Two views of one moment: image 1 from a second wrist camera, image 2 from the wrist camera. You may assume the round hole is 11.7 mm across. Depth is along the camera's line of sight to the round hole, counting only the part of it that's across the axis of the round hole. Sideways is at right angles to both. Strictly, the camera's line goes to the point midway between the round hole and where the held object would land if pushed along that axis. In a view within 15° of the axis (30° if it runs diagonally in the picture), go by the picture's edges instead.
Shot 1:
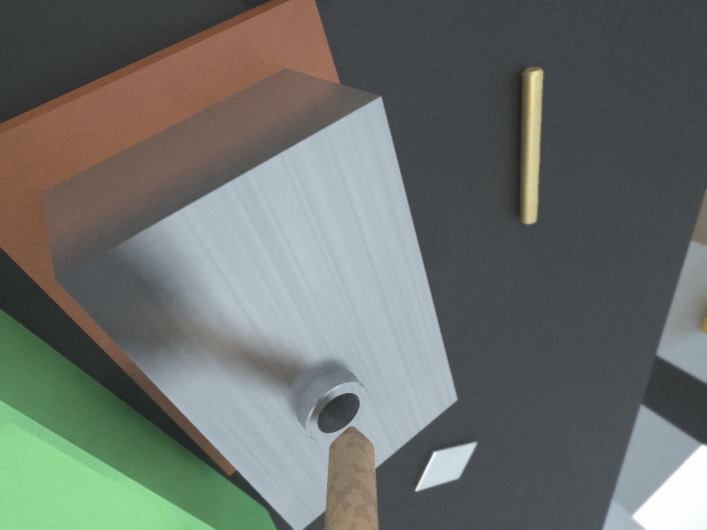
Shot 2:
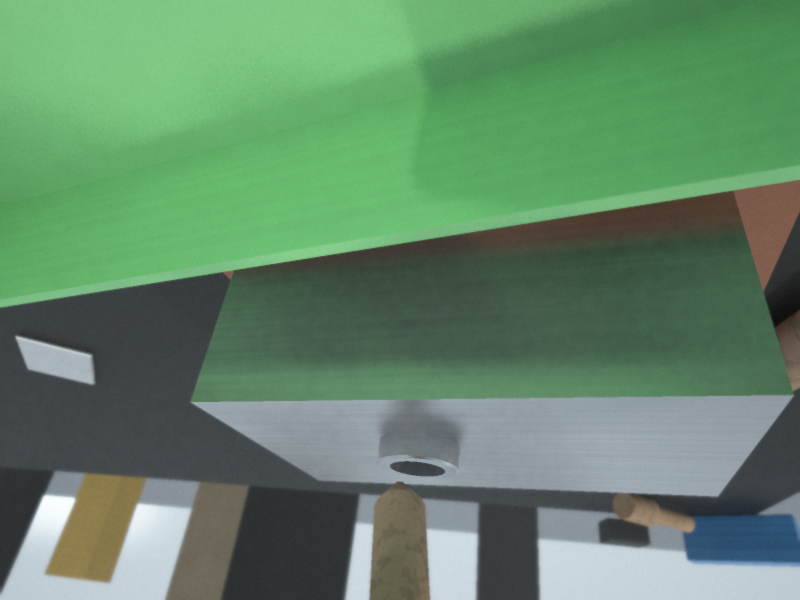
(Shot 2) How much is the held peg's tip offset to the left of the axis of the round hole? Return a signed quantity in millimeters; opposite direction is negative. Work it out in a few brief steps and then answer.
Tip at [399, 485], round hole at [417, 469]
Gap along the axis ≈ 3.4 mm
Pushed straight in, it lands at [401, 469]
Its miss has a component of 15.8 px to the left
Scale that way ≈ 4.78 px/mm
Offset = 15.8 / 4.78 = 3.3 mm
Final answer: 3.3
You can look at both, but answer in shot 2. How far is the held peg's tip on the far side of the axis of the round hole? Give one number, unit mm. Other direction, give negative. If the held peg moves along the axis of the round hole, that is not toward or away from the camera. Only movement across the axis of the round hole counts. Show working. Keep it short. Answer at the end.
Shot 2: tip at [399, 485], round hole at [417, 469]
Shot 1: tip at [351, 430], round hole at [339, 413]
Let g be the gap along the axis, d the offset away from shot 2's camera, and s the offset to the right in shot 2
s ≈ -3.3 mm
In shot 2 it looks 3.6 mm out along the axis: 0.97 g + 0.24 d = 3.6
In shot 1 it looks -0.1 mm across the axis (right is positive): 0.92 d + 0.39 s = -0.1
Solving: g = 3.4 mm, d = 1.3 mm
Final answer: 1.3
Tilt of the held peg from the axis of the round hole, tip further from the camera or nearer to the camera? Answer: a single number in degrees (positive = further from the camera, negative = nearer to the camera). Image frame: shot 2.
32
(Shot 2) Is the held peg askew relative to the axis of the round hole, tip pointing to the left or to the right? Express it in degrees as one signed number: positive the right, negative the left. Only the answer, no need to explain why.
-5
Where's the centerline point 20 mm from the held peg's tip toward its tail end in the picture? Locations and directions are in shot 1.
[351, 507]
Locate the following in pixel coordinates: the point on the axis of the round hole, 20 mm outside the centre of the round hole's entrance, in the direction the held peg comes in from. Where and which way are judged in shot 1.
[389, 478]
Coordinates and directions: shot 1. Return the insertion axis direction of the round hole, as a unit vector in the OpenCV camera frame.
[-0.54, -0.43, 0.73]
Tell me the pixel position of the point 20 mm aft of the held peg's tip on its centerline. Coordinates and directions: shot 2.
[399, 572]
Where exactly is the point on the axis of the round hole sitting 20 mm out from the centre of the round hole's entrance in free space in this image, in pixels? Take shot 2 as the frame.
[407, 576]
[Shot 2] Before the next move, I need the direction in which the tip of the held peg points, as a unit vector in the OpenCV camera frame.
[0.00, -0.44, 0.90]
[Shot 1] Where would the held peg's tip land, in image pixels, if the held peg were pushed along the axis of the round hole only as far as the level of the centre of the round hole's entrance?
[344, 420]
